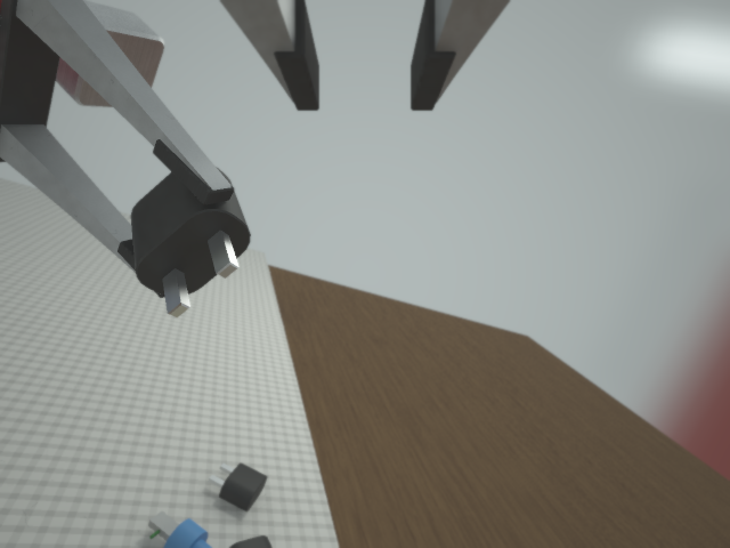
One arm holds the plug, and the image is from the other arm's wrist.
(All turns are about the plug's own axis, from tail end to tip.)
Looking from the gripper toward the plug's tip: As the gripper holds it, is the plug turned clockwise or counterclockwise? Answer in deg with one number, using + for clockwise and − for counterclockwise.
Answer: -25
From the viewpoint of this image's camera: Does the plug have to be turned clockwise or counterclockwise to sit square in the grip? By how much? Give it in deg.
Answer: counterclockwise, 25°
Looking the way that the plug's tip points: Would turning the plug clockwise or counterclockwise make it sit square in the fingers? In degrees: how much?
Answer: clockwise, 25°
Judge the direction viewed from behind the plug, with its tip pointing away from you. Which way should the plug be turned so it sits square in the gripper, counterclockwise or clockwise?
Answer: clockwise
